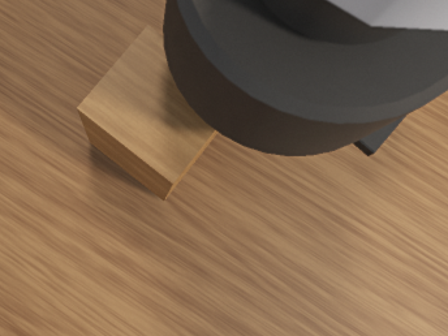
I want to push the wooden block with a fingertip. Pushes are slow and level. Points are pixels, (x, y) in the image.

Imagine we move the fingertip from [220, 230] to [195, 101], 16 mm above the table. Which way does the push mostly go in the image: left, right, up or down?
up

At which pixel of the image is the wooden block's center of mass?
[156, 121]

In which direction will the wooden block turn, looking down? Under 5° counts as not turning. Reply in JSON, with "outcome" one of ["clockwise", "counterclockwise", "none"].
{"outcome": "counterclockwise"}
